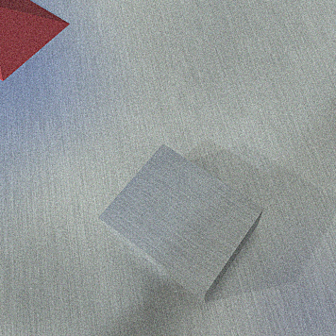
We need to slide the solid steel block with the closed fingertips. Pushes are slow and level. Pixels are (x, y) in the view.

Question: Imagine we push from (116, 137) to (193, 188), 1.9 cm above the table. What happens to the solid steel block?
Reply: It slides, and turns clockwise by about 30° (seen from above).
